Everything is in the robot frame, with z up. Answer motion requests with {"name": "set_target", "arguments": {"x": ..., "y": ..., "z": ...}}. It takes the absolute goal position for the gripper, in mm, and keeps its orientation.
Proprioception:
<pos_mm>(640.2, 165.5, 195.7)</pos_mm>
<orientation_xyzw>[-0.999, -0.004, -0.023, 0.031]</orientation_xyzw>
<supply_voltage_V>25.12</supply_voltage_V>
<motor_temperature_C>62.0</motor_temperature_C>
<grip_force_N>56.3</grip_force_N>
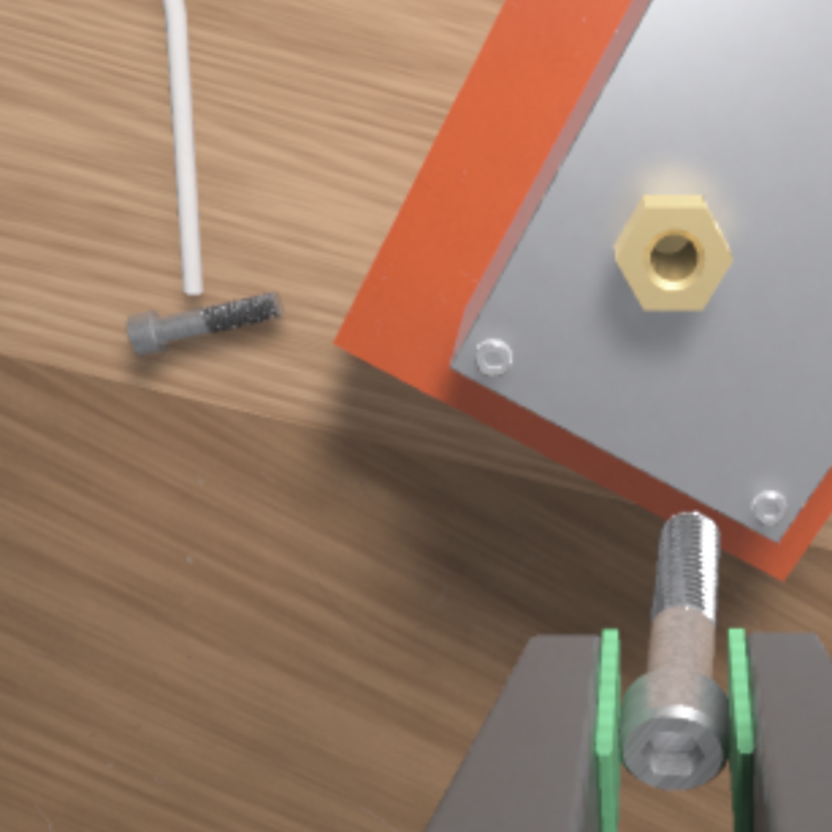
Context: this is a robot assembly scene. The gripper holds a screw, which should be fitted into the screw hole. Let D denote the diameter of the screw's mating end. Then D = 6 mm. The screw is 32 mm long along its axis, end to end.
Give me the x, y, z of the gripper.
(640.2, 165.5, 195.7)
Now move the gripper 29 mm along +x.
{"name": "set_target", "arguments": {"x": 669.2, "y": 165.5, "z": 195.7}}
